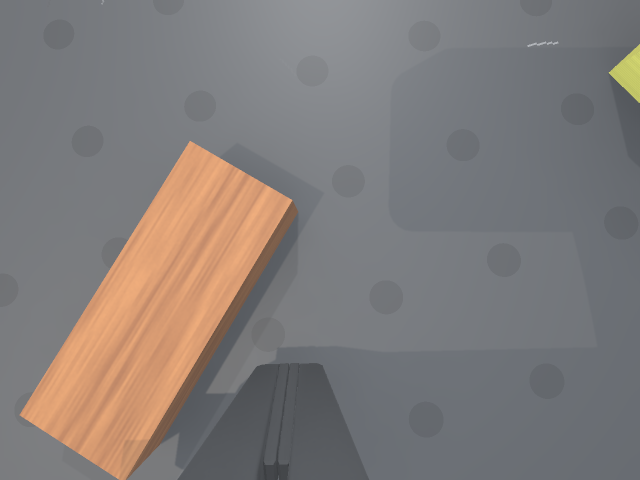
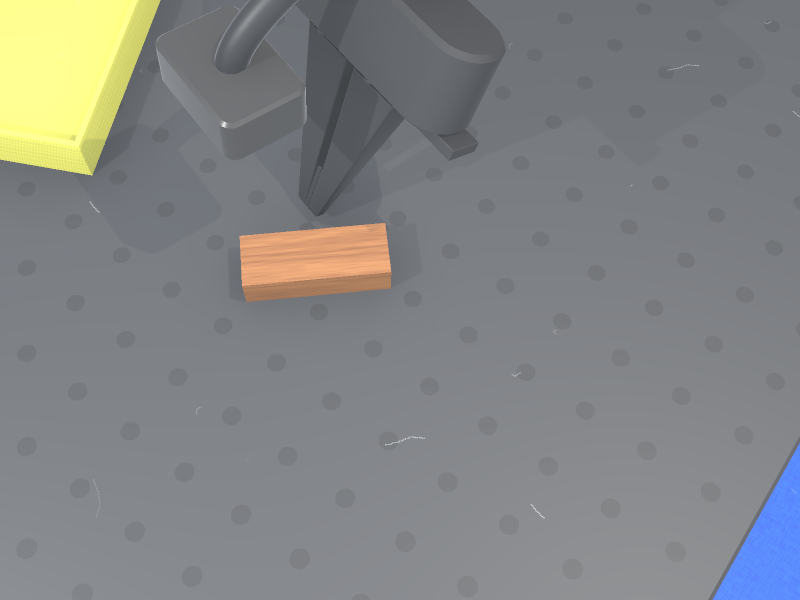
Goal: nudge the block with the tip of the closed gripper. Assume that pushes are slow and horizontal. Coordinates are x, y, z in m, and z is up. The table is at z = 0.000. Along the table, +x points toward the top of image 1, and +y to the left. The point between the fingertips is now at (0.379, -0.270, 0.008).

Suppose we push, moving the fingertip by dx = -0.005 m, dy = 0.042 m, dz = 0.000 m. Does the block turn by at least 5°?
Yes
